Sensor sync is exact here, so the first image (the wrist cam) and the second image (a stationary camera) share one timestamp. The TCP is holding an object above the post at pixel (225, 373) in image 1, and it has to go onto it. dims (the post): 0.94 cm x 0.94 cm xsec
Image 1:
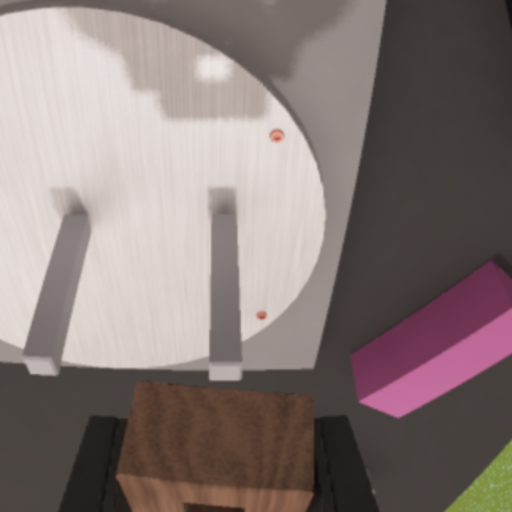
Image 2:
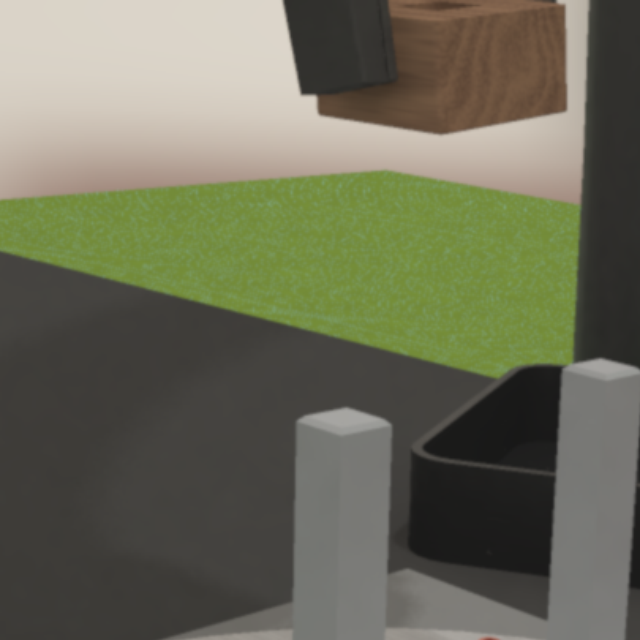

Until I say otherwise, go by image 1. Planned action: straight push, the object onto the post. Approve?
Not yet. Swing the object's rear end 6° right, pivoting on its leading end. Shift the object 38.1 mm away from the camera. Then guide it straight on.
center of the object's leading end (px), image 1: (223, 427)
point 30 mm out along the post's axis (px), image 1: (226, 469)
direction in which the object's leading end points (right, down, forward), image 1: [0.10, -0.65, 0.75]
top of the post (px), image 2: (603, 366)
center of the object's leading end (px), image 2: (443, 113)
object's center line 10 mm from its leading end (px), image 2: (440, 53)
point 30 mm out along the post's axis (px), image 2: (615, 181)
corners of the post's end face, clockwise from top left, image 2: (569, 364), (600, 358), (636, 367), (605, 374)
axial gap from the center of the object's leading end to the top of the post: 36.6 mm
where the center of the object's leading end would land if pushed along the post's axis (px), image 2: (435, 324)
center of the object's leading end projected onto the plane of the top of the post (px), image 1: (222, 286)
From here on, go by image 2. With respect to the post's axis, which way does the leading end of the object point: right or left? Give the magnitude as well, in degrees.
4° right
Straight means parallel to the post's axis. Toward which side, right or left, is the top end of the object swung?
left
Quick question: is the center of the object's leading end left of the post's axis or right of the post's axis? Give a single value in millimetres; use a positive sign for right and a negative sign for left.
-28.6
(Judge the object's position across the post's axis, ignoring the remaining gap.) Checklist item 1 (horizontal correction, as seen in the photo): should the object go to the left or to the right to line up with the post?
Right
